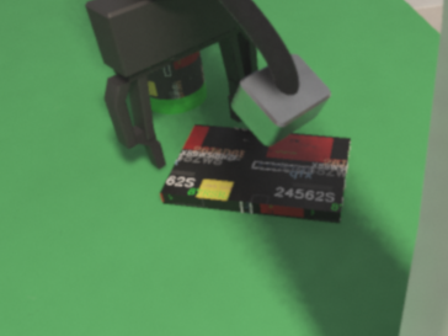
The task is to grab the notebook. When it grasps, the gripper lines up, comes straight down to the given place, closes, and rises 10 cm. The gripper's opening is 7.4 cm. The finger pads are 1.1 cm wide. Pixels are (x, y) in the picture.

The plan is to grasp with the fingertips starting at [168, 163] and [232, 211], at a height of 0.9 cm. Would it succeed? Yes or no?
No
